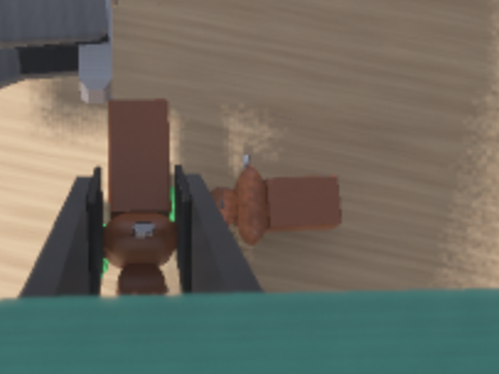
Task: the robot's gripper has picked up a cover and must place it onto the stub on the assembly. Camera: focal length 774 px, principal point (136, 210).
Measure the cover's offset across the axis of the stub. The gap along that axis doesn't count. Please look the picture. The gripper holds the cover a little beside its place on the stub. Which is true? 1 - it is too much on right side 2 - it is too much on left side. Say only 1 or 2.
1

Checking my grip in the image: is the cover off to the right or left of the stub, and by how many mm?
Right, 8.4 mm

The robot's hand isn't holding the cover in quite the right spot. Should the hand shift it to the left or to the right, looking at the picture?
It should shift it to the left.

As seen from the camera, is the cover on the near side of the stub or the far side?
far

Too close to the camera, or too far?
Too far.

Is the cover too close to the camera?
No.
